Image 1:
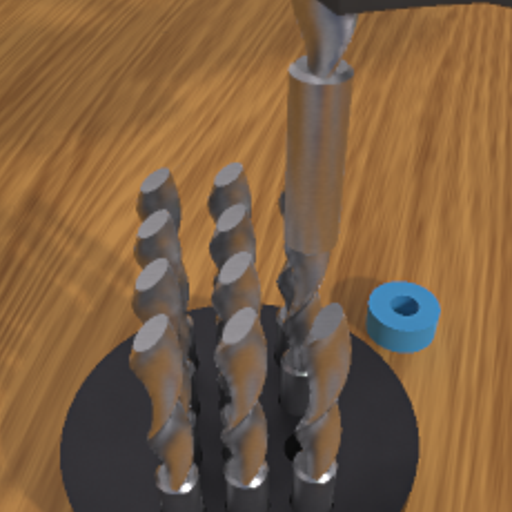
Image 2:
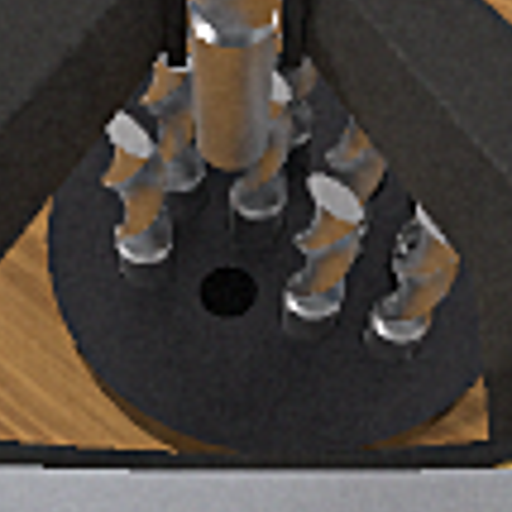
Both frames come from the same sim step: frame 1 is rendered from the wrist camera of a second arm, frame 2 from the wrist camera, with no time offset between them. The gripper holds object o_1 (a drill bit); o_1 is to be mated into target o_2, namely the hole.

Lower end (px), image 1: (310, 240)
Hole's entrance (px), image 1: (305, 448)
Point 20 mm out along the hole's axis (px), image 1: (308, 401)
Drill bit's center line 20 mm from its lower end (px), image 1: (315, 157)
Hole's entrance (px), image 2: (228, 292)
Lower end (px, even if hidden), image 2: (232, 141)
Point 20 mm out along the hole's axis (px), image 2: (228, 261)
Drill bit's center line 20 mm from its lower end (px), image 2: (232, 80)
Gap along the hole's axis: 71.9 mm
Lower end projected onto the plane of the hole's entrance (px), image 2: (230, 284)
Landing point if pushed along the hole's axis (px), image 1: (299, 449)
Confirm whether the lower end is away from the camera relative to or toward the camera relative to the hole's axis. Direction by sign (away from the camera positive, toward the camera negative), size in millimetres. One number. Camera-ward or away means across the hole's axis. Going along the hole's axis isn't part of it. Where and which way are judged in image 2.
1.6
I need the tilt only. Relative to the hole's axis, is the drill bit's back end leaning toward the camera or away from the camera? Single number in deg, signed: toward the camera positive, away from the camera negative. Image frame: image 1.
0
